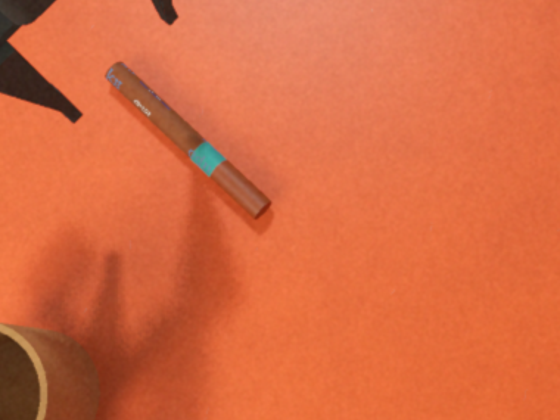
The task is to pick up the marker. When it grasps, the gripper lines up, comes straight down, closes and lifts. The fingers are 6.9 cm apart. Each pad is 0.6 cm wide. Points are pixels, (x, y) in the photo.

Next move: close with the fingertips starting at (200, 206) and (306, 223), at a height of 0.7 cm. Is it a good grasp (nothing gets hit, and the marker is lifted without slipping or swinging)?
No
